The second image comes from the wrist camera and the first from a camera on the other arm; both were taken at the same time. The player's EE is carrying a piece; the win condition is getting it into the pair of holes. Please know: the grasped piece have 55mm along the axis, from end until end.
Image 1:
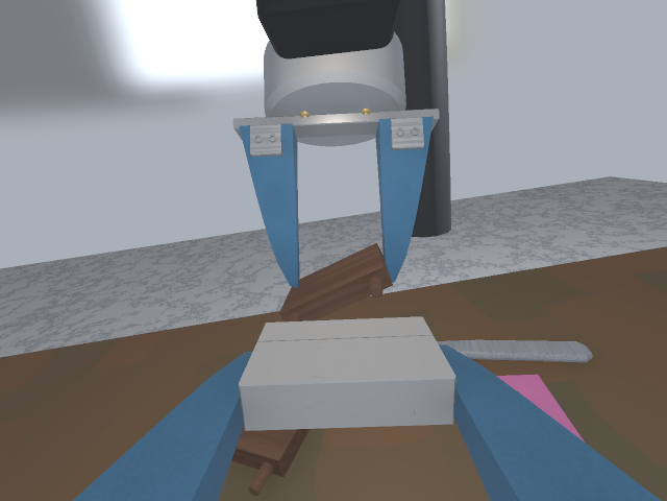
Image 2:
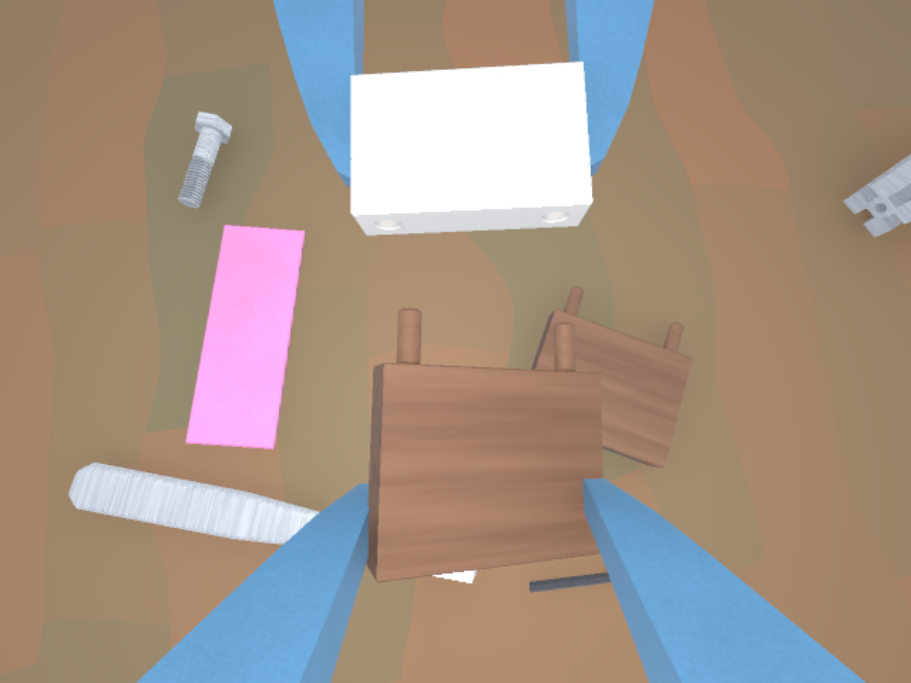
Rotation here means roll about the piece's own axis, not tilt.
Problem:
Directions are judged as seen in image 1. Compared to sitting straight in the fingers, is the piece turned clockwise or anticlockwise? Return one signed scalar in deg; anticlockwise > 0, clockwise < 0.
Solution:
24.5
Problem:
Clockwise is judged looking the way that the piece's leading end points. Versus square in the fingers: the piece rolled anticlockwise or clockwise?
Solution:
Clockwise
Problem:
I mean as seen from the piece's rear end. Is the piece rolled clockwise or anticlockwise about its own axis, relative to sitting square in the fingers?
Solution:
Clockwise
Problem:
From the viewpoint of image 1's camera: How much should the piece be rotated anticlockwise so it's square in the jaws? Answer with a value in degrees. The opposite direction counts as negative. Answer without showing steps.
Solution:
-24.5
